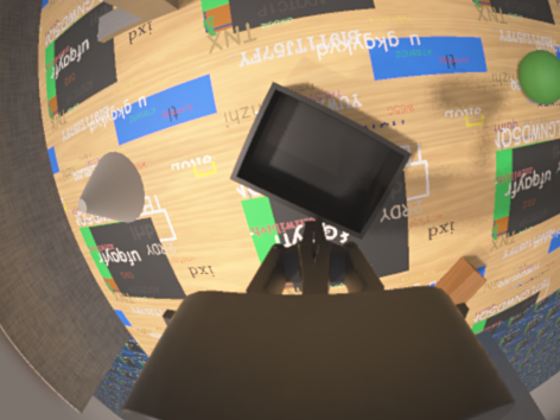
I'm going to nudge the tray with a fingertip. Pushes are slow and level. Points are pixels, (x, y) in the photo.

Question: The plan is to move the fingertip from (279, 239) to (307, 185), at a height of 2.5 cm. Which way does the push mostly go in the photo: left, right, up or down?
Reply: up

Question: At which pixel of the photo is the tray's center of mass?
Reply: (319, 159)

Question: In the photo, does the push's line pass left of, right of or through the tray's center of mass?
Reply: Through it

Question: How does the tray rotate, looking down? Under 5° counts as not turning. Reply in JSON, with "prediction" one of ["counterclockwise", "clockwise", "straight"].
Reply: {"prediction": "straight"}
